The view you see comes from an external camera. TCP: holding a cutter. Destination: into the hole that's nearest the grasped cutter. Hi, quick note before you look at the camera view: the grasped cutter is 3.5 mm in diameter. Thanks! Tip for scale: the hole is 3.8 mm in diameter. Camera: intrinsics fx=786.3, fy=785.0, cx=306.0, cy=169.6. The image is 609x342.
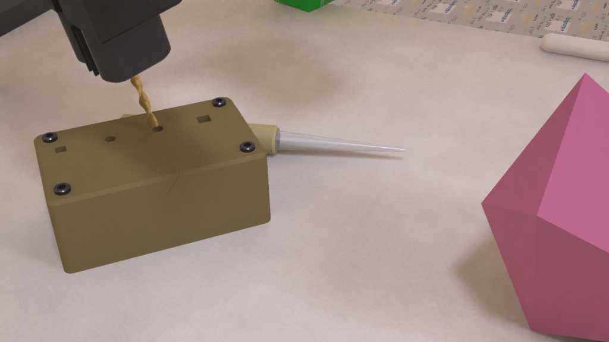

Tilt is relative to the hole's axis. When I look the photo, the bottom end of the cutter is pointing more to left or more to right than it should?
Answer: right
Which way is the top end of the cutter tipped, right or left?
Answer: It's tipped left.
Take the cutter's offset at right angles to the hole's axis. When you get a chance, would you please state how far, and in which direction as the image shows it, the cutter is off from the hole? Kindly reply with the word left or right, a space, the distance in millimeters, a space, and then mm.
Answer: left 1.2 mm
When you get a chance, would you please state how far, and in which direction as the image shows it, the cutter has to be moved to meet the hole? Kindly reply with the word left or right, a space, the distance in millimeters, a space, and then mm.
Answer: right 1.2 mm
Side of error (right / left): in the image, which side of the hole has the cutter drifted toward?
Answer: Left
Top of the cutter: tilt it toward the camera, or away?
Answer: Away
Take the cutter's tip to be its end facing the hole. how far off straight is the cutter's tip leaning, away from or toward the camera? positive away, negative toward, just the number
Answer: +5°
